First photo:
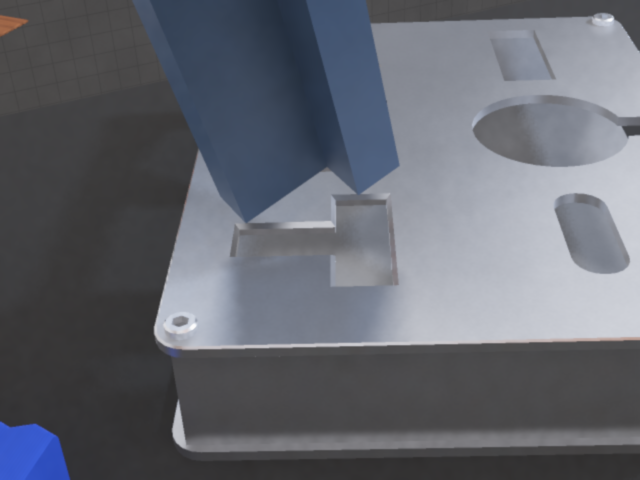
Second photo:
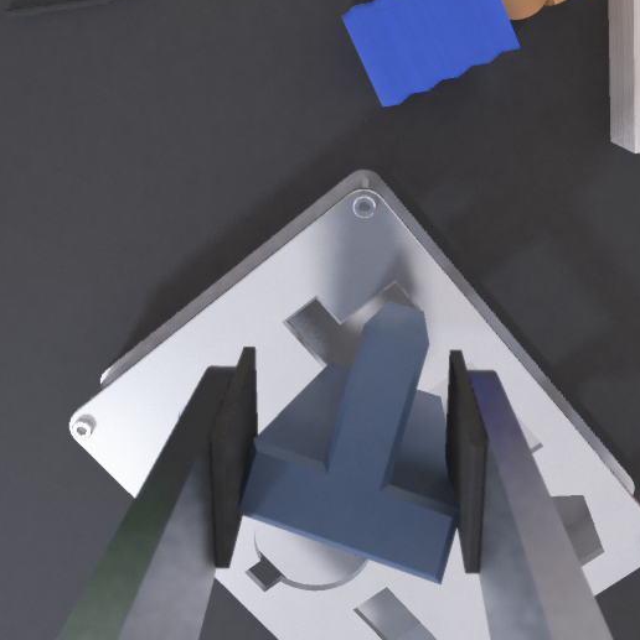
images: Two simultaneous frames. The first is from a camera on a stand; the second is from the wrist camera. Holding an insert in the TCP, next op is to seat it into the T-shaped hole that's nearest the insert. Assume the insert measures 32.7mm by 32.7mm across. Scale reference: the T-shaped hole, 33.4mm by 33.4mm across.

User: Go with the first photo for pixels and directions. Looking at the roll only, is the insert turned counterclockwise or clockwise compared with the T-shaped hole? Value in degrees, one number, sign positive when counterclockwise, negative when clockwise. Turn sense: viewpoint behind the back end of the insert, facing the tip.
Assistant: +35

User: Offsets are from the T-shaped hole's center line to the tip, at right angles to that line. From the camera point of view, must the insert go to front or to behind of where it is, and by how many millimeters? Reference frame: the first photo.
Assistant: To front, 8 mm

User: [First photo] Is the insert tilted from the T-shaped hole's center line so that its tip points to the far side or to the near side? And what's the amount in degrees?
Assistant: Far side, 18°

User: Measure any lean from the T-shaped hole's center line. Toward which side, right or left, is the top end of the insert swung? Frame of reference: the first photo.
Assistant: left

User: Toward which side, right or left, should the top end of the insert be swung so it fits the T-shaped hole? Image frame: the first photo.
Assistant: right

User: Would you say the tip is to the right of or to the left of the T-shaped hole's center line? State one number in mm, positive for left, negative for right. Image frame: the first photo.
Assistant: +3

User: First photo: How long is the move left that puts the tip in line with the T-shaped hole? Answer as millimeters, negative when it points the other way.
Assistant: -3
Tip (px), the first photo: [295, 171]
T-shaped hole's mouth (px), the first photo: [313, 237]
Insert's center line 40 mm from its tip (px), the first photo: [247, 30]
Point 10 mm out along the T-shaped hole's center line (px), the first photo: [311, 199]
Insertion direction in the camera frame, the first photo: [0.04, 0.82, 0.56]
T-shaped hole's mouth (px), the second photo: [363, 330]
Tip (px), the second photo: [390, 360]
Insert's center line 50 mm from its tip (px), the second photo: [382, 388]
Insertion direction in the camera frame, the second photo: [0.01, -0.23, 0.97]
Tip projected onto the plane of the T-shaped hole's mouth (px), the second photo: [389, 342]
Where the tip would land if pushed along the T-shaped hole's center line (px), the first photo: [298, 218]
